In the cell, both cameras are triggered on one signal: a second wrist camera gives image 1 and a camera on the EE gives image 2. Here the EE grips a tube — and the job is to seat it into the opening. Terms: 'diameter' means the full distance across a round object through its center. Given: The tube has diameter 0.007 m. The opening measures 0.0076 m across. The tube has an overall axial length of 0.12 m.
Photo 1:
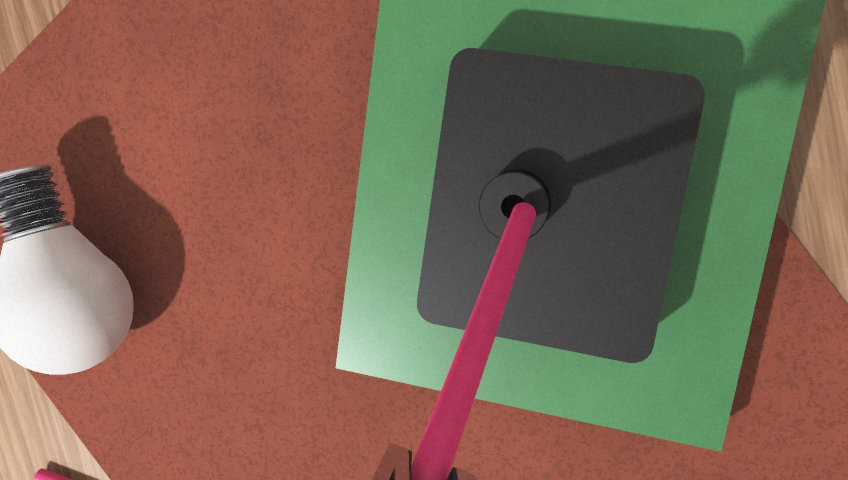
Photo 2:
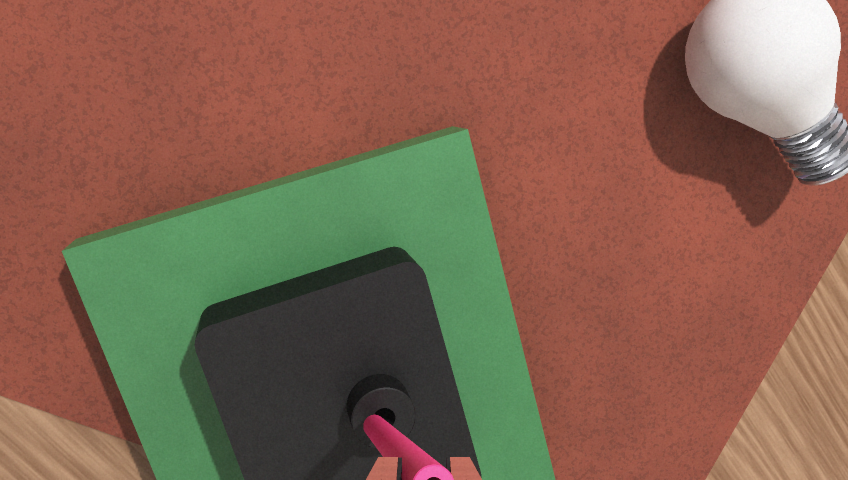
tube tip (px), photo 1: (524, 212)
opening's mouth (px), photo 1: (513, 207)
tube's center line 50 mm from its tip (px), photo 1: (489, 309)
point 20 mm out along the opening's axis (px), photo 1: (506, 214)
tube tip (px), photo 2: (374, 425)
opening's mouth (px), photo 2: (383, 418)
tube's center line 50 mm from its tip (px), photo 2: (389, 442)
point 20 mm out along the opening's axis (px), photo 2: (395, 447)
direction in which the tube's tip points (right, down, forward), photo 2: [-0.15, 0.17, 0.97]
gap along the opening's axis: 3.7 mm
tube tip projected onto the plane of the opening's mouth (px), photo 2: (372, 420)
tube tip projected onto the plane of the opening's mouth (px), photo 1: (525, 211)
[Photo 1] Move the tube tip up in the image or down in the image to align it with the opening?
up
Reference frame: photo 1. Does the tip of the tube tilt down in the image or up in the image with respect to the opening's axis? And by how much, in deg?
up, 21°
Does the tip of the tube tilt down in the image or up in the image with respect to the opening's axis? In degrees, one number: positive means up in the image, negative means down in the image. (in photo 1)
21
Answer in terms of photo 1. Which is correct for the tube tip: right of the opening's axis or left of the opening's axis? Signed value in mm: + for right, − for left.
3.6
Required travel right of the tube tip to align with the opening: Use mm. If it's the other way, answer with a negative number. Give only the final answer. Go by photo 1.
-3.6
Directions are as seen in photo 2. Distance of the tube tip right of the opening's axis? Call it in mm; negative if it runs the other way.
-3.7
